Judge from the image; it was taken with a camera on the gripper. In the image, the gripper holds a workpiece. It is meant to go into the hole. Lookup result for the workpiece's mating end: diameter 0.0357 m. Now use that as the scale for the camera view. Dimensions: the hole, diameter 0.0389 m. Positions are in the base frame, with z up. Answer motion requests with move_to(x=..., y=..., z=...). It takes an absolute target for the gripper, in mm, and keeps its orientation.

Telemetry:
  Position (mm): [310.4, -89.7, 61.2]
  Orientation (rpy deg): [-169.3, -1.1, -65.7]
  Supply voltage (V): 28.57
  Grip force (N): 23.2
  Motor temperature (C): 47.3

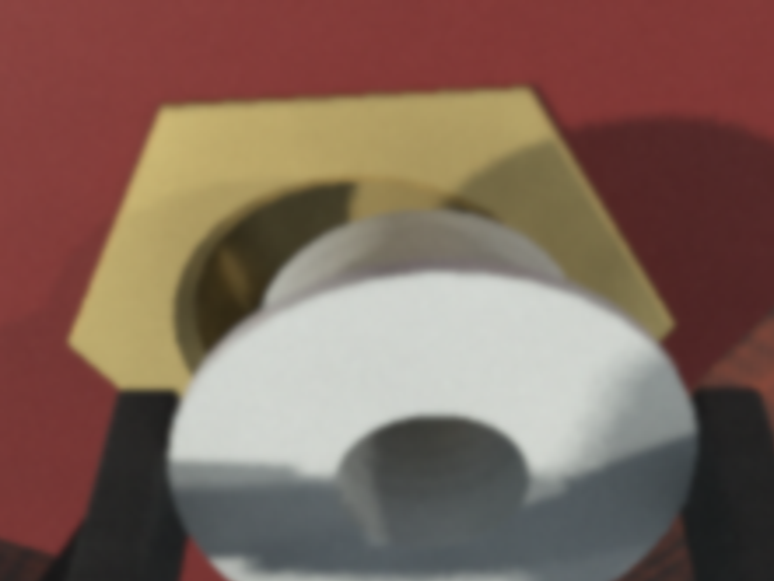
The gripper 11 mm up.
move_to(x=310.4, y=-89.7, z=72.2)
